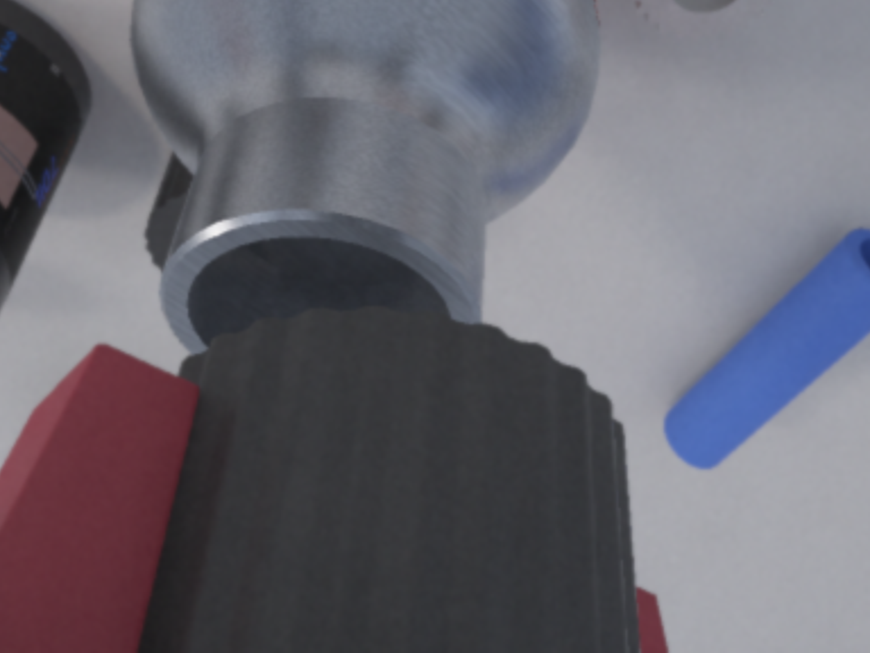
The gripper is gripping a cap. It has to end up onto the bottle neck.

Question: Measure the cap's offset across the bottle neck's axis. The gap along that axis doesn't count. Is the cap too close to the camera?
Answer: Yes.
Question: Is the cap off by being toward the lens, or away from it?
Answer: Toward the lens, 12.3 mm.
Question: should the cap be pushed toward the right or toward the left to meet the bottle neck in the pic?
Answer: toward the left
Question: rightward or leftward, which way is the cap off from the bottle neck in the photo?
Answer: rightward
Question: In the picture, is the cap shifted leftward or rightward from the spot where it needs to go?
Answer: It's shifted rightward.
